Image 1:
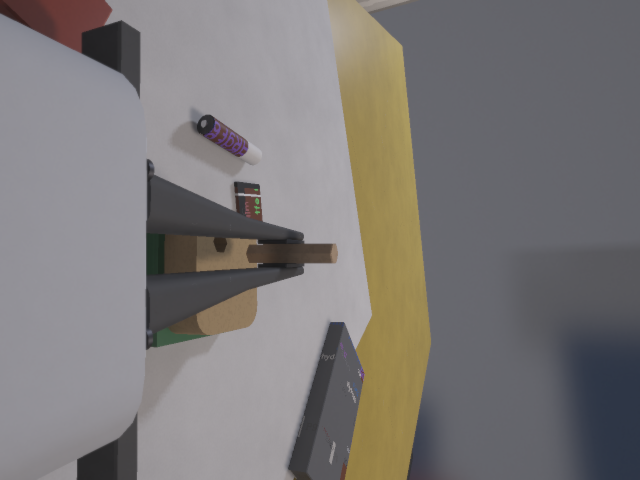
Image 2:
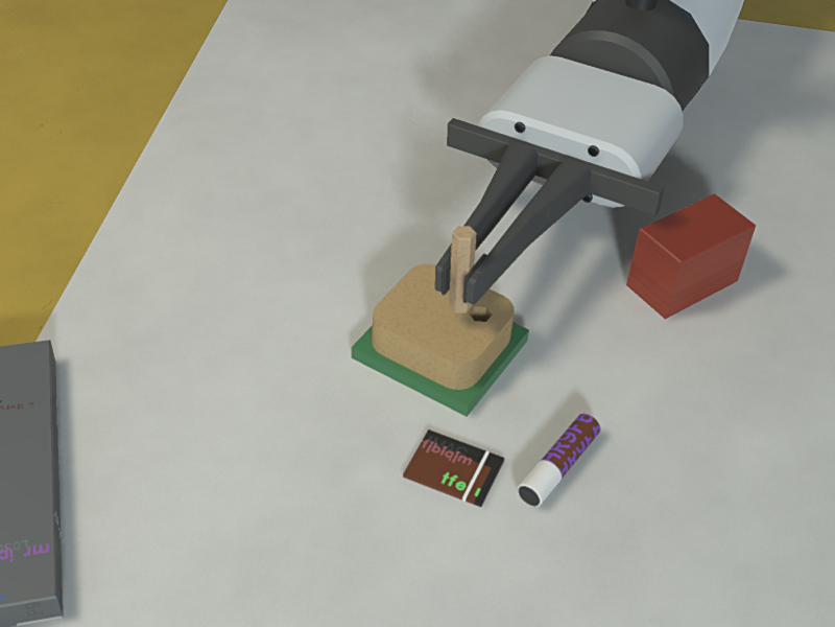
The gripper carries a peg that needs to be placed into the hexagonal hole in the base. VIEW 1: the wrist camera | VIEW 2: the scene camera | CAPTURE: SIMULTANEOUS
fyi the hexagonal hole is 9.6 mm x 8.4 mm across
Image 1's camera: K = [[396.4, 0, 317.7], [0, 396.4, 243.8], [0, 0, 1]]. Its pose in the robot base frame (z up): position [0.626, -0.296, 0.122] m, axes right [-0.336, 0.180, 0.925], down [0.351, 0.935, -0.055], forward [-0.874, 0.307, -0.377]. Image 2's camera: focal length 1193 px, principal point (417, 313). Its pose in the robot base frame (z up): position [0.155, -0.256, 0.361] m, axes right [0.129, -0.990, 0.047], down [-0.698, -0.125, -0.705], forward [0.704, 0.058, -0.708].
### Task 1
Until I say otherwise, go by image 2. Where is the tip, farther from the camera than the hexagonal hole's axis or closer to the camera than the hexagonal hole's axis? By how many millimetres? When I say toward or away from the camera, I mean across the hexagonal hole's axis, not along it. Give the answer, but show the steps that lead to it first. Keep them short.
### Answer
Image 2: tip at (460, 306), hexagonal hole at (480, 314)
Image 1: tip at (251, 253), hexagonal hole at (220, 242)
Let g be the gap along the axis, d the offset away from image 2's camera, and s the offset to the right in image 2
s ≈ -8.2 mm
In image 2 it looks 2.0 mm out along the axis: 0.71 g + 0.7 d + 0.01 s = 2.0
In image 1 it looks 12.3 mm out along the axis: 0.81 g - 0.55 d - 0.19 s = 12.3
Solving: g = 9.0 mm, d = -6.2 mm
Answer: 6.2 mm closer
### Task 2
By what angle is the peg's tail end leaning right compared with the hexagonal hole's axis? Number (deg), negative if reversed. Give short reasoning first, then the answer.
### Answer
Tip at (460, 306)
30 mm back along its center line: (463, 248)
If it were straight, that would be at (466, 250)
The difference has a component of 3.0 px left
At about 2.66 px/mm, that's 3.0 / 2.66 = 1.1 mm
Its tail end leans asin(1.1 / 30) = 2° that way, so its tip points right
Answer: -2
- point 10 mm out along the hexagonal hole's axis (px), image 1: (240, 240)
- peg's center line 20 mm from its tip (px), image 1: (293, 253)
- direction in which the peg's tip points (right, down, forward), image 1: [-0.92, 0.01, 0.38]
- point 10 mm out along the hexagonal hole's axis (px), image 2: (482, 296)
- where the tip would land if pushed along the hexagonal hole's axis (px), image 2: (458, 322)
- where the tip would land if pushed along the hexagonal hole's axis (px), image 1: (233, 254)
